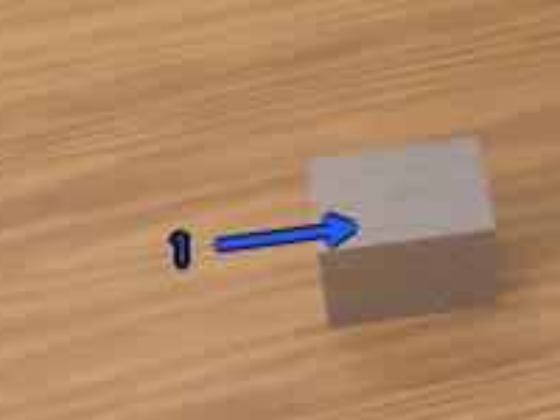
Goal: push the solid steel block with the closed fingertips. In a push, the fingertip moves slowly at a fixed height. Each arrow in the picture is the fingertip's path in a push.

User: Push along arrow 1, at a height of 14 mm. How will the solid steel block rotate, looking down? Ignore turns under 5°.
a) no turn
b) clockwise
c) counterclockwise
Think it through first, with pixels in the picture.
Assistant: The push goes from [218, 245] to [351, 227].
In the picture, it goes mostly right.
The center of mass is at [403, 232]. Projected to the push's height, it's at [402, 220].
The push's line passes through the center of mass.
Pushing right, through the center of mass, slides it with almost no turn.
Answer: a
